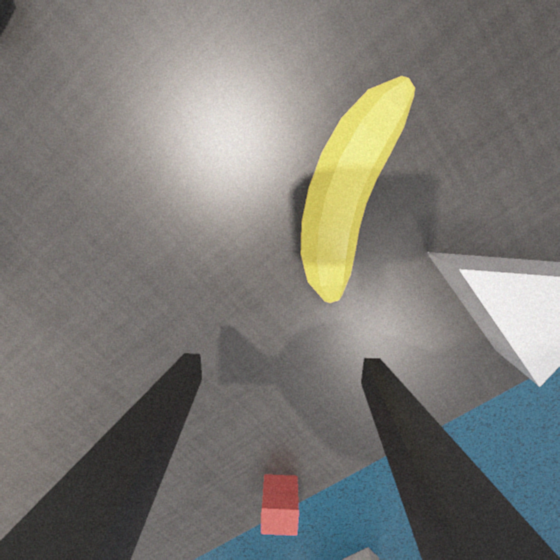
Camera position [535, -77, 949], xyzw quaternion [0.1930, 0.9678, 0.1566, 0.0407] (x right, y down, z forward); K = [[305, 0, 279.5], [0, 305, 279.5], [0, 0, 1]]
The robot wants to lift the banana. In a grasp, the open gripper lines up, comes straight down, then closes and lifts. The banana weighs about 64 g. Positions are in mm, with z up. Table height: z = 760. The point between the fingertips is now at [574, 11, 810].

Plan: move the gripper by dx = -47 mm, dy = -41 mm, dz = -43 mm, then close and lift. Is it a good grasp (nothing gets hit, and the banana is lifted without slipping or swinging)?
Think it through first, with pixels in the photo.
Open fingertips: [257, 245] and [398, 248]
Their height above the table: 6 mm
Way in: clear.
The fingers overlap it by 22 mm from their tips.
Width at the pads: 31 mm
Once gripped, the pads press on it head-on.
Weight: about 64 g
Center of mass: [344, 197], 31 mm horizontally from the middle of where it's gripped
The pads can hold that.
Answer: Yes
